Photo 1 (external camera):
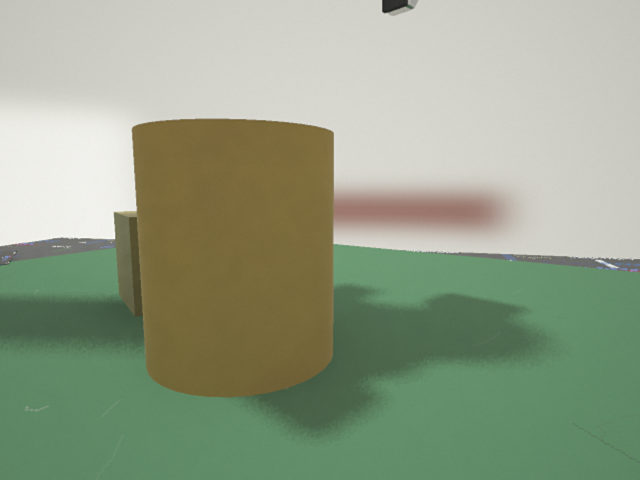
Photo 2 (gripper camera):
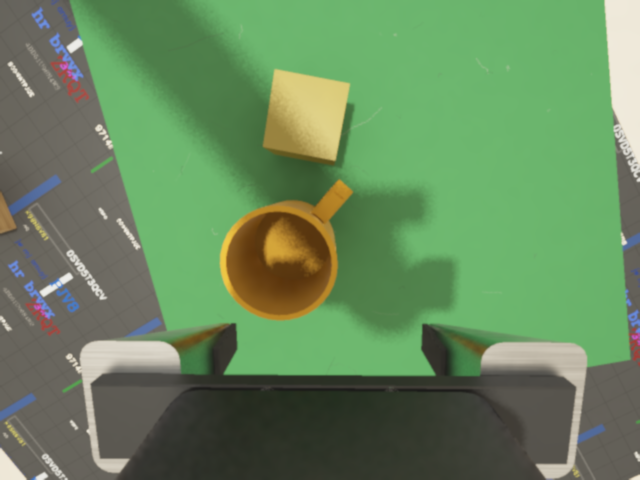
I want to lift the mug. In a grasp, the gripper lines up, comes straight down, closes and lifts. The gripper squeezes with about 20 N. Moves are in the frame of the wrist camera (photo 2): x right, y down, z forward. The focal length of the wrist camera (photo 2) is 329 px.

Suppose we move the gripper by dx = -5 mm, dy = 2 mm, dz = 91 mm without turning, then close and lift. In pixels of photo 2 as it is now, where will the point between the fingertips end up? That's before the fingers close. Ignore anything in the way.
(318, 301)

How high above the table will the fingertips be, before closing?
55 mm

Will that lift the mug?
No

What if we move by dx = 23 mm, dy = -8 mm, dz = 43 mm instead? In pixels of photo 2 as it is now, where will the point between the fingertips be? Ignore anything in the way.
(366, 300)

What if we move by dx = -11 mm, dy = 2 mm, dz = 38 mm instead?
(306, 320)
